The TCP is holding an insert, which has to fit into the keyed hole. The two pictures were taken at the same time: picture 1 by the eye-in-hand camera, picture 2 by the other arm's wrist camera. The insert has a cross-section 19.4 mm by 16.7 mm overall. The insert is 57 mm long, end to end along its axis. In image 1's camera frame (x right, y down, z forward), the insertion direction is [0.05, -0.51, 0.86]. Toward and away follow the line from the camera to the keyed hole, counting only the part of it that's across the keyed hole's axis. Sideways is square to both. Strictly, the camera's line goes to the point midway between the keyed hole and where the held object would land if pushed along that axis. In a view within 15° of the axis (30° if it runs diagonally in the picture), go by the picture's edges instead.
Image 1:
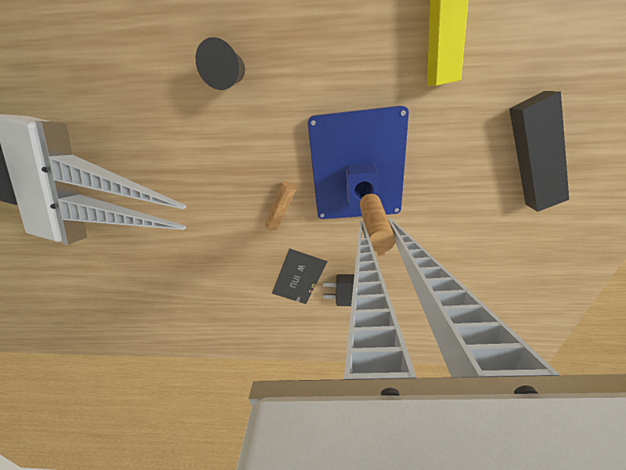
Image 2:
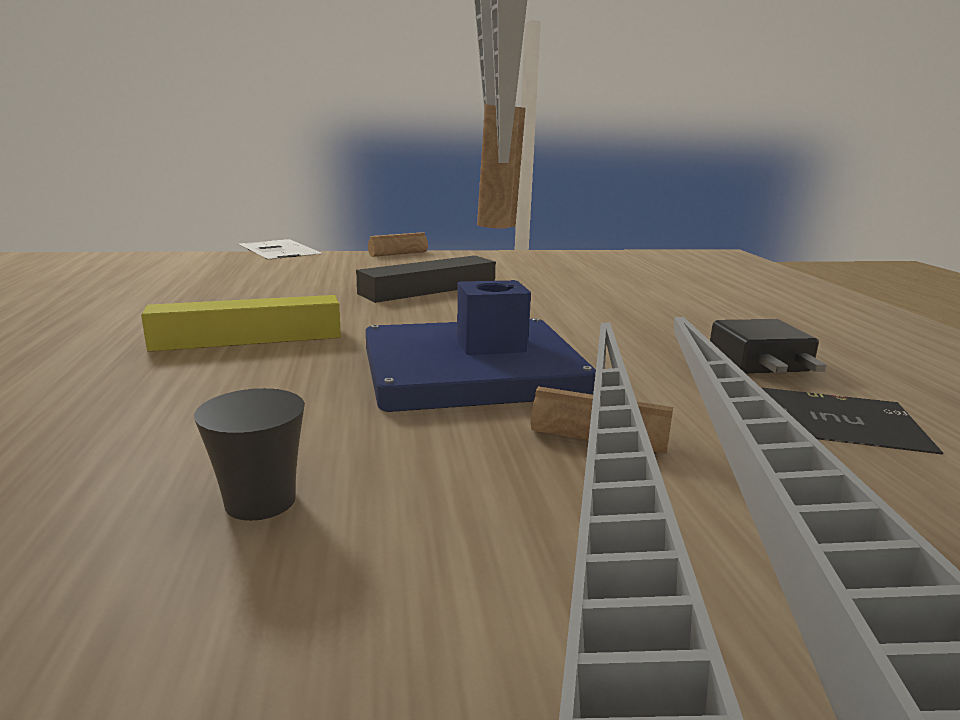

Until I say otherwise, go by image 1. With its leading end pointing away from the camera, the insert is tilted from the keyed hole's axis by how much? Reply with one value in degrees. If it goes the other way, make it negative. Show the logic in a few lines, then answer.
If it were straight, the insert would be seen about 25° from end-on
It's seen about 27° from end-on
Its back end leans 27 - 25 = 2° away from the camera, so its leading end points toward the camera
=> -2
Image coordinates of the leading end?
(370, 203)
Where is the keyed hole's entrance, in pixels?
(363, 190)
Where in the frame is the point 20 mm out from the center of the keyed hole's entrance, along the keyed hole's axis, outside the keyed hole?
(366, 198)
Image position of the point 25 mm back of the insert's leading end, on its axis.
(374, 217)
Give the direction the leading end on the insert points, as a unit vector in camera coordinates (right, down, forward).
[0.06, -0.54, 0.84]
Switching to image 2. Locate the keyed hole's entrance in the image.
(493, 287)
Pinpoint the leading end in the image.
(493, 225)
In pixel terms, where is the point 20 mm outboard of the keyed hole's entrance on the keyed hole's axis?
(494, 249)
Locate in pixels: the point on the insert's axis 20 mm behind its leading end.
(496, 185)
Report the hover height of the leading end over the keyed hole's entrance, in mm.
31.8
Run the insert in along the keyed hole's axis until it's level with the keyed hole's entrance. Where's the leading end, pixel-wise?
(491, 286)
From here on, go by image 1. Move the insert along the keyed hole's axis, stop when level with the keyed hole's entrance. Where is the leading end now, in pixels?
(365, 189)
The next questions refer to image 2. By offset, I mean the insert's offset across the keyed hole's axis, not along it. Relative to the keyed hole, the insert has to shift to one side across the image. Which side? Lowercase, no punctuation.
right
